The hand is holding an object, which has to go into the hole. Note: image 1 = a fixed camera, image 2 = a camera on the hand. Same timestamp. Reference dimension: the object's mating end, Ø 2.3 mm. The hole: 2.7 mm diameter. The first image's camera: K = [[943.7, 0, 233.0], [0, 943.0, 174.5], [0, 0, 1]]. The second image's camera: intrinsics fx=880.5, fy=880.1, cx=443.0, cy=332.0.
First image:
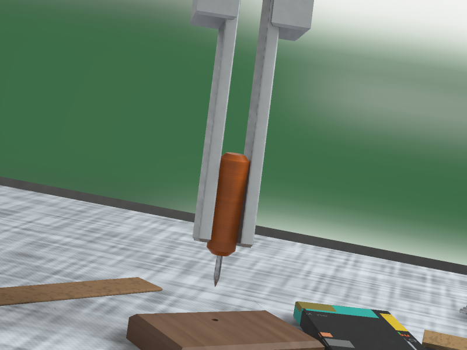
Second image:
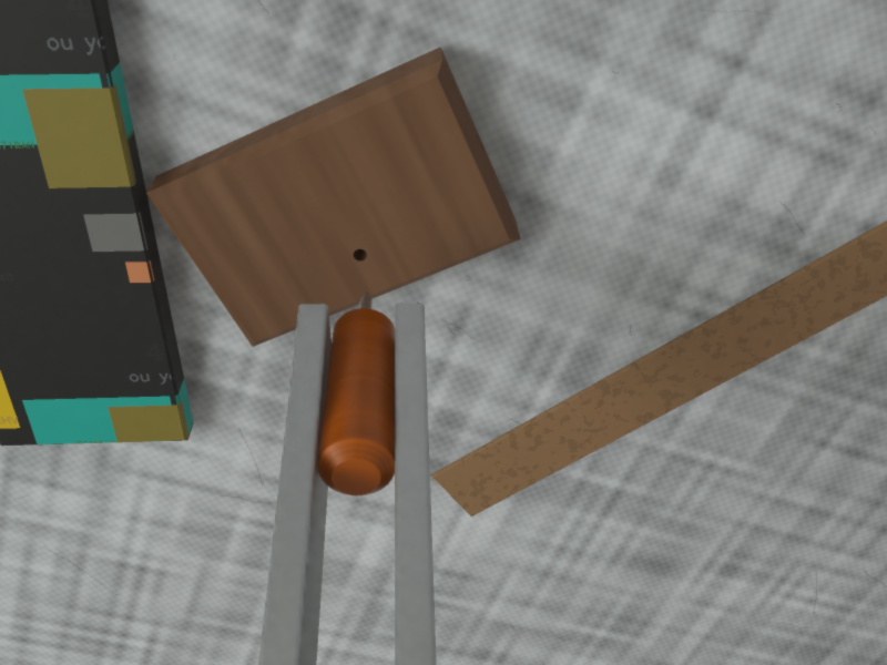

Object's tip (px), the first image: [215, 286]
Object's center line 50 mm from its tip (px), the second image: [356, 476]
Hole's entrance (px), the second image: [360, 255]
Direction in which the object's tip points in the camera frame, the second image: [-0.04, -0.55, 0.83]
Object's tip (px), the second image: [367, 291]
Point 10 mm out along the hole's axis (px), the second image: [358, 280]
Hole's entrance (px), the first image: [214, 319]
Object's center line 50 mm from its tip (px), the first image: [235, 154]
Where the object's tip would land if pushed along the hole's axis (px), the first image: [210, 318]
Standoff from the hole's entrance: 12.4 mm
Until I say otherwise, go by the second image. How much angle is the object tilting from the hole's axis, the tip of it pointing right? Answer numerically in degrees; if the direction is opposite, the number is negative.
0
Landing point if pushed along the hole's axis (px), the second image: [368, 259]
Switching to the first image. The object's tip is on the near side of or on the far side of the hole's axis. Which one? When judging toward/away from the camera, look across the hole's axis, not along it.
Far side
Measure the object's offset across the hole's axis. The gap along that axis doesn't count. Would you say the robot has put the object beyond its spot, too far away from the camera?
Yes
